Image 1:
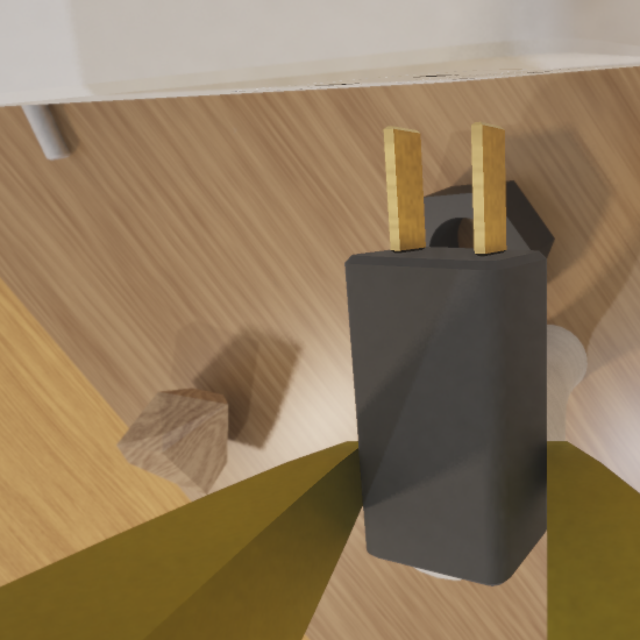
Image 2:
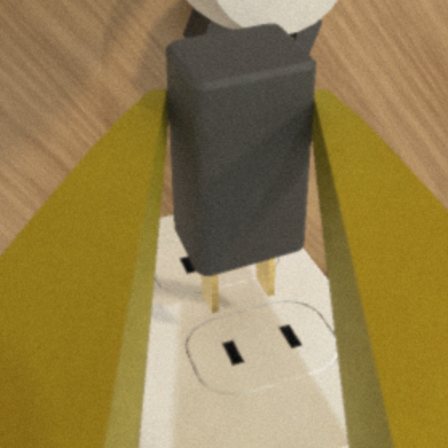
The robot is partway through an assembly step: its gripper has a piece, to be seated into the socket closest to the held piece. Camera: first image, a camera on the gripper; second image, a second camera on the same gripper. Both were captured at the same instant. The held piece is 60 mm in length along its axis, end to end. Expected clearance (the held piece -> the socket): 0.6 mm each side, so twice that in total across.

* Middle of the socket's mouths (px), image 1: (385, 80)
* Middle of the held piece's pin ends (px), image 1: (444, 126)
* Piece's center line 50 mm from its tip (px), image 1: (457, 484)
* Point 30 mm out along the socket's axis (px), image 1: (425, 329)
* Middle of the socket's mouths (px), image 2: (261, 344)
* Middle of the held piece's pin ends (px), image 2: (238, 295)
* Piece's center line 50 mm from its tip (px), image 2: (239, 97)
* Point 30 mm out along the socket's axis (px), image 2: (252, 219)
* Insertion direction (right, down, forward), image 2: [0.07, 0.92, 0.39]
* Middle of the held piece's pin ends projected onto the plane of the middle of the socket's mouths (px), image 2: (239, 317)
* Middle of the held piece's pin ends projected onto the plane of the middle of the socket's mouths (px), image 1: (437, 77)
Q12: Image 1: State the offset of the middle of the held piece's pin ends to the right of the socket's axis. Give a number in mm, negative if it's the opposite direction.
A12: 6.2
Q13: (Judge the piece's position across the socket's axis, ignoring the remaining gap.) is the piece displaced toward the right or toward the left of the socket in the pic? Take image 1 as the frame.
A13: toward the right
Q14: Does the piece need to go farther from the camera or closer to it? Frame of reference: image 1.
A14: Closer to the camera, by 8.2 mm.
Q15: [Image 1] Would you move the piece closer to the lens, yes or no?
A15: Yes
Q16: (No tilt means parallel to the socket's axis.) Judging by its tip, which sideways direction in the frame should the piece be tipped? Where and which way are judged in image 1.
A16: Left
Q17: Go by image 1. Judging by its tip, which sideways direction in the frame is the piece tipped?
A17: Right
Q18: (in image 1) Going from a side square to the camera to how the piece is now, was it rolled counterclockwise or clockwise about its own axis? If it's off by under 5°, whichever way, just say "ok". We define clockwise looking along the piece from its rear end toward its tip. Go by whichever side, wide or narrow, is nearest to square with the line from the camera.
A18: Counterclockwise
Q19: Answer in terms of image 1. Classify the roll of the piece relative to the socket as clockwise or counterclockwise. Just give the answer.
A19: Counterclockwise
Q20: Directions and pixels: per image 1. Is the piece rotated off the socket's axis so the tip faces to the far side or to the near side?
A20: Far side
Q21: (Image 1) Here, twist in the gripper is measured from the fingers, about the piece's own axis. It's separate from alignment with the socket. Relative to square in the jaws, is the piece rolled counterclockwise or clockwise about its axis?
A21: Counterclockwise
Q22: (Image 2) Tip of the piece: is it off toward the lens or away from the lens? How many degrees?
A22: Away from the lens, 9.5°
